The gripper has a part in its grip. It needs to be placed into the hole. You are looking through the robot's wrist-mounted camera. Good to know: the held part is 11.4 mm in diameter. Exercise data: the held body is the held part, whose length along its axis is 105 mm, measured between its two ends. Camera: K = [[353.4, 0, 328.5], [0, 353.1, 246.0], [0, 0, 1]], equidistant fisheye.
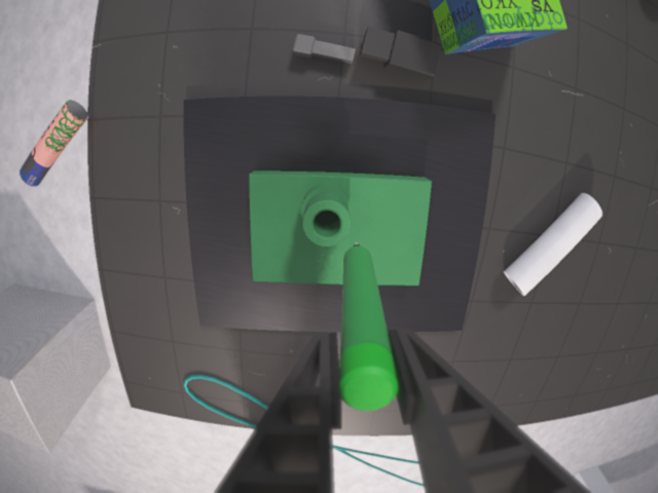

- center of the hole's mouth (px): (327, 224)
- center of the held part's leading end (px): (356, 244)
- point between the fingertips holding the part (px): (362, 344)
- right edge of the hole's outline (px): (340, 221)
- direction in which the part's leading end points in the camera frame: [0.05, -0.28, 0.96]
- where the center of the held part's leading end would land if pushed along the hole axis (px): (355, 241)
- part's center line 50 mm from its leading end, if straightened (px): (369, 293)
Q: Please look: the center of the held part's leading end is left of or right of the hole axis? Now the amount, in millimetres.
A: right, 11.8 mm
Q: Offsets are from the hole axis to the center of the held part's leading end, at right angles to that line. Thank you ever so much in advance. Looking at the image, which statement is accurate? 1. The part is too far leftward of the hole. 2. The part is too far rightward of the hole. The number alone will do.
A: 2
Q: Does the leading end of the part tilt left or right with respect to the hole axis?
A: right
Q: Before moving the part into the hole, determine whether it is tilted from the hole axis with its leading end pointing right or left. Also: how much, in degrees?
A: right, 3°
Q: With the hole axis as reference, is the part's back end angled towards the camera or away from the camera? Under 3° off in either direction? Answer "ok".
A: towards
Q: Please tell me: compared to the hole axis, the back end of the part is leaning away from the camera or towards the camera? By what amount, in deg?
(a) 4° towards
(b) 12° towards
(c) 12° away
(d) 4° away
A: a
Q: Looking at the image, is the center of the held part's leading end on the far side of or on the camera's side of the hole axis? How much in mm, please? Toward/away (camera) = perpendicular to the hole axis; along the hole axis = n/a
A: far side, 11.0 mm
